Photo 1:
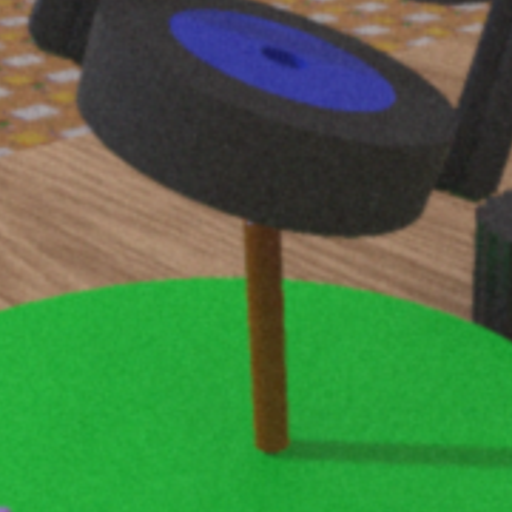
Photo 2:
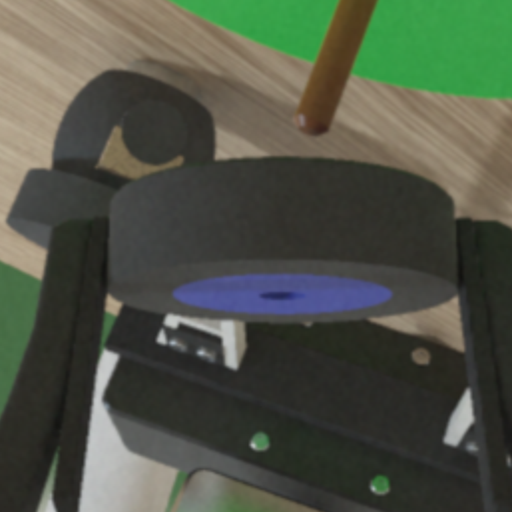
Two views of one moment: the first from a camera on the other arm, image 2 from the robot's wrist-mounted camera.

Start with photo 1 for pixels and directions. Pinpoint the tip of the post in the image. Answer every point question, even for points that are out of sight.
(261, 210)

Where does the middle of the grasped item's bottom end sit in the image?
(254, 147)

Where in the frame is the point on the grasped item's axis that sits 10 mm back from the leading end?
(278, 77)

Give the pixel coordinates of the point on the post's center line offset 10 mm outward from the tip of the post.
(257, 140)

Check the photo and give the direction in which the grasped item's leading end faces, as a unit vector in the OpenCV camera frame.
[-0.33, 0.84, 0.43]

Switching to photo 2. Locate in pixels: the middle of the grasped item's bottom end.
(282, 205)

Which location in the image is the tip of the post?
(308, 131)

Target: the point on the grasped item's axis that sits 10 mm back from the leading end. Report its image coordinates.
(282, 276)

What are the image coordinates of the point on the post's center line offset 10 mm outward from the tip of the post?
(283, 197)

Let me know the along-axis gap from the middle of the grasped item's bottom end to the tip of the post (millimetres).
10 mm

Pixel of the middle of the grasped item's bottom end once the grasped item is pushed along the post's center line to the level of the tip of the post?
(307, 139)

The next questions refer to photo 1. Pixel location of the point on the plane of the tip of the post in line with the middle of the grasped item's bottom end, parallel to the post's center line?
(257, 220)

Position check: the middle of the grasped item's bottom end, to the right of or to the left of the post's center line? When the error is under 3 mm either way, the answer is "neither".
neither

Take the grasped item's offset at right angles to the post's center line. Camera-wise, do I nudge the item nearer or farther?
farther

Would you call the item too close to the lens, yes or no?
Yes

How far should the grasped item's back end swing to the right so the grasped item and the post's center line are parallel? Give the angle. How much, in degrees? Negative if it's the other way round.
-20

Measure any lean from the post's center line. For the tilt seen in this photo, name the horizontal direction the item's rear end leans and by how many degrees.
Right, 20°

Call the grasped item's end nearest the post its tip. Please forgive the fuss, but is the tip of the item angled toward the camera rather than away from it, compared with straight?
No

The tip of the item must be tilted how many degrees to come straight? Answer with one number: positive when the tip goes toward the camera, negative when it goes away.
+3°
